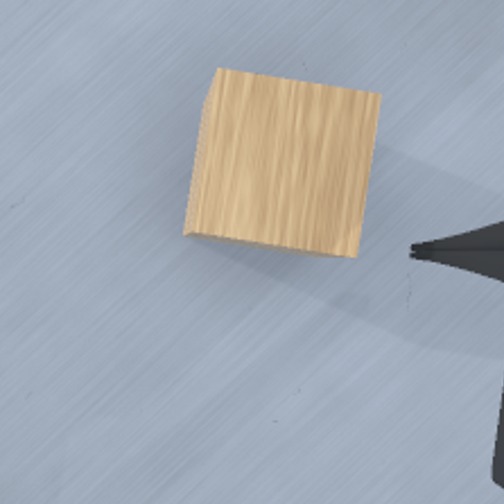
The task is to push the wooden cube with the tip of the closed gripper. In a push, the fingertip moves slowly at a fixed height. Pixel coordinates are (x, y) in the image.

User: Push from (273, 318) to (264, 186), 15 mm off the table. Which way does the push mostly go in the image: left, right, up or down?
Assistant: up

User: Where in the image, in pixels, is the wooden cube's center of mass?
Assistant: (271, 172)

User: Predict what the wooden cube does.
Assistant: It slides along with almost no turn.
